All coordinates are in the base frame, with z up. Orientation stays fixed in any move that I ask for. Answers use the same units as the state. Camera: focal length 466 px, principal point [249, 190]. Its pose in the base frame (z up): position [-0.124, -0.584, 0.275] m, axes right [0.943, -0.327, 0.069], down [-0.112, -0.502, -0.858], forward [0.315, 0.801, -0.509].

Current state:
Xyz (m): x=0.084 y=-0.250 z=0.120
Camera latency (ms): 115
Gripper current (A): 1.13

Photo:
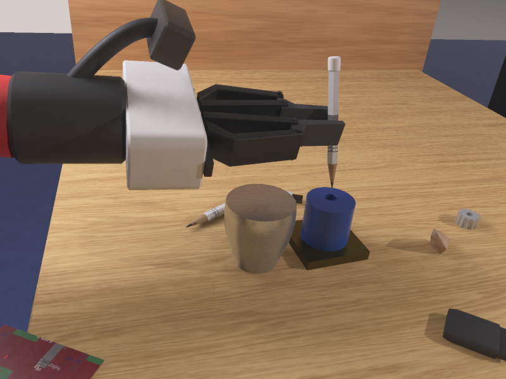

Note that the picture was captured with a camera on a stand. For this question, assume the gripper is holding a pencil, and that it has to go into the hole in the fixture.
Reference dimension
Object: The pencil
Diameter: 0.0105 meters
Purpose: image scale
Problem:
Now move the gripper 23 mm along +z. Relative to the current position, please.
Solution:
x=0.000 y=0.000 z=0.023
